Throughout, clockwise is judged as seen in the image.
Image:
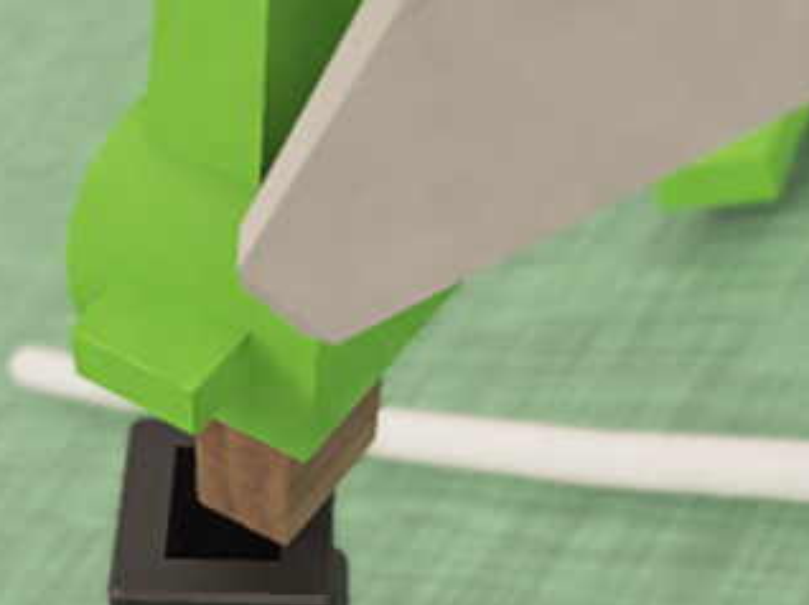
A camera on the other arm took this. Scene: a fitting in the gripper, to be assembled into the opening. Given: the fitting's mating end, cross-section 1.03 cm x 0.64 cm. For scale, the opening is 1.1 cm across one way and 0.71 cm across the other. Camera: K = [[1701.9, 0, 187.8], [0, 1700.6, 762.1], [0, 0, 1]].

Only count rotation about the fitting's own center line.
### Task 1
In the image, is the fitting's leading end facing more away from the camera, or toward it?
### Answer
away

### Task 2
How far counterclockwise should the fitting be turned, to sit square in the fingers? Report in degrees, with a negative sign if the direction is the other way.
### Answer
32
